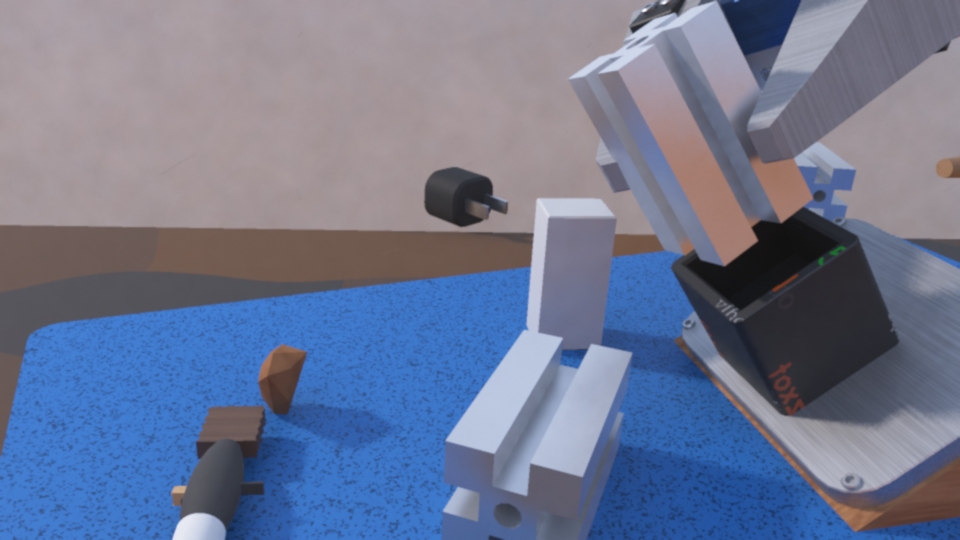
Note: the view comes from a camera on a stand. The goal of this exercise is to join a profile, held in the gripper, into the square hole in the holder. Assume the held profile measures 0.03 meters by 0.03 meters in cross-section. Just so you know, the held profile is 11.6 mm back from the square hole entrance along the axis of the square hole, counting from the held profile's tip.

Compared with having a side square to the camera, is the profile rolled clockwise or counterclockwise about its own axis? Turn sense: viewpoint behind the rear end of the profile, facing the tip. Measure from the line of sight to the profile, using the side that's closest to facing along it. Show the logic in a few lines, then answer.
Across its tip, its midline runs from x=692, y=257 to x=776, y=194
Square to the camera, that would run from x=684, y=250 to x=787, y=199
So it's rolled about 26° counterclockwise
Final answer: Counterclockwise
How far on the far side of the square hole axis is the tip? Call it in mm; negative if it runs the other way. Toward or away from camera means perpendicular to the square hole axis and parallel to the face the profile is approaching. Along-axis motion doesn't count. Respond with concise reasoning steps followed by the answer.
Tip at x=734, y=225, square hole at x=757, y=252
Gap along the axis ≈ 11.6 mm
Pushed straight in, it lands at x=750, y=257
Its miss has a component of 1.3 px to the near side
Scale that way ≈ 2.13 px/mm
Offset = 1.3 / 2.13 = 0.6 mm
Final answer: -0.6
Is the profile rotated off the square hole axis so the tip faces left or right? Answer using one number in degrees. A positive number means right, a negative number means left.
+1
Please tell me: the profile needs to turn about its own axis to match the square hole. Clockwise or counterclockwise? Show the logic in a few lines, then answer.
Across its tip, its midline runs from x=692, y=257 to x=776, y=194
Matched to the square hole, that would run from x=688, y=255 to x=781, y=195
So it's rolled about 10° counterclockwise
Final answer: Clockwise
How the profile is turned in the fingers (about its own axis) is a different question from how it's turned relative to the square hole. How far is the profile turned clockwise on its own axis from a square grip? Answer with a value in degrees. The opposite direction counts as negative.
+29
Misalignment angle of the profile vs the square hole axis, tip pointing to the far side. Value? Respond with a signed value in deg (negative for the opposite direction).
-10
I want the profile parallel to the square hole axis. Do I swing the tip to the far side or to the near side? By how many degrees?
Far side, 10°
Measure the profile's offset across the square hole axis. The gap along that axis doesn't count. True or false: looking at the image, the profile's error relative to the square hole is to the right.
False
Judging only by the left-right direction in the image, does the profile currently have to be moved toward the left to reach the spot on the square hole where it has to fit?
No
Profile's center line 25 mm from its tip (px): x=693, y=148
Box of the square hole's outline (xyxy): [684, 203, 839, 308]
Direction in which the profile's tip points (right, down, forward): [0.53, 0.80, 0.29]
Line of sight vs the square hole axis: 54°
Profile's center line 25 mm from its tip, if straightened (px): x=698, y=152
